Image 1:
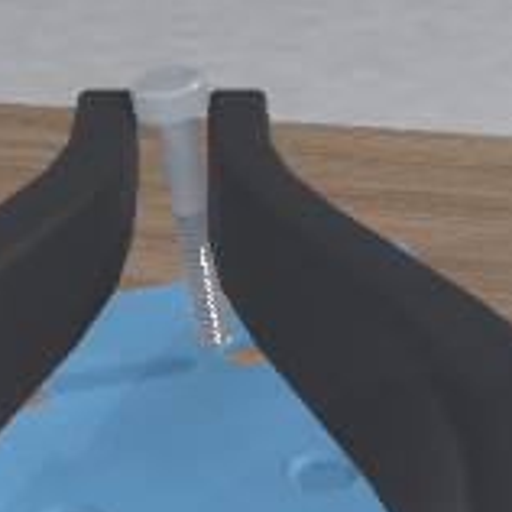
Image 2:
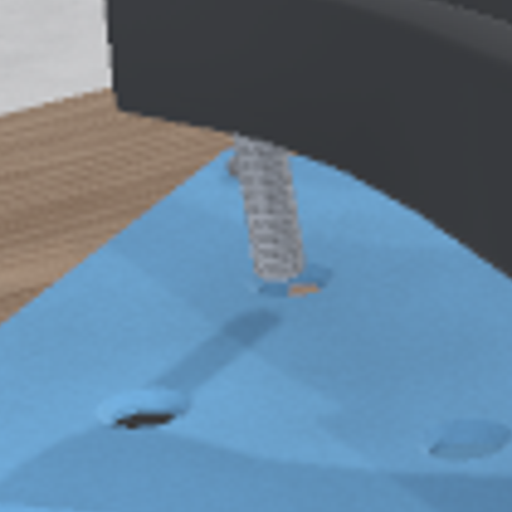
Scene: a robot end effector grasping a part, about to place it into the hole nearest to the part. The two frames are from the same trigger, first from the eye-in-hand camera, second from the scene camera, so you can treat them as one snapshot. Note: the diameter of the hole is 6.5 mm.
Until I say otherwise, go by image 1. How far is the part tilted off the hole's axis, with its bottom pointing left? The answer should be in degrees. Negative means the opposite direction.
-6

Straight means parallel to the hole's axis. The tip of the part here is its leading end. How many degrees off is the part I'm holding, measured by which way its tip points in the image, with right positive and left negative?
6°

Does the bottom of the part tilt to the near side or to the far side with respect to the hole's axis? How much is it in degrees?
2° to the far side

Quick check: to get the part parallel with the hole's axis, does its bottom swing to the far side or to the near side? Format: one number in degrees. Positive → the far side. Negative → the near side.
-2

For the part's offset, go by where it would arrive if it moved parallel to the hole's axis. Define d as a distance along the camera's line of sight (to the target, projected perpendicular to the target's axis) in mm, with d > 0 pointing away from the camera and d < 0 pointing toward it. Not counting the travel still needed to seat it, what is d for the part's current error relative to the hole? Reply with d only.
-3

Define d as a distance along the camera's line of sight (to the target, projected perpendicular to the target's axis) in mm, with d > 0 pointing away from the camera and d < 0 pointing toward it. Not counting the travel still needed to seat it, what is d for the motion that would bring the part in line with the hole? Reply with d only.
3

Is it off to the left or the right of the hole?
left
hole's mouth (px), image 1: (246, 346)
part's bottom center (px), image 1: (214, 338)
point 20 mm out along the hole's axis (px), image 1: (239, 215)
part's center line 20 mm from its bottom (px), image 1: (190, 207)
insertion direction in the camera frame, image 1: [0.05, 0.91, 0.40]
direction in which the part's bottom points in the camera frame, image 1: [0.16, 0.89, 0.43]
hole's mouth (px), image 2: (290, 279)
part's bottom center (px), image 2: (280, 269)
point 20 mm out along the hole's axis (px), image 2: (269, 92)
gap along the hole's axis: 3 mm
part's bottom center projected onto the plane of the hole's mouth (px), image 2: (284, 299)
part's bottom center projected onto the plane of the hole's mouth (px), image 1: (216, 358)

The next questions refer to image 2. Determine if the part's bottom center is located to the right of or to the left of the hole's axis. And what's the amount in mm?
1 mm left
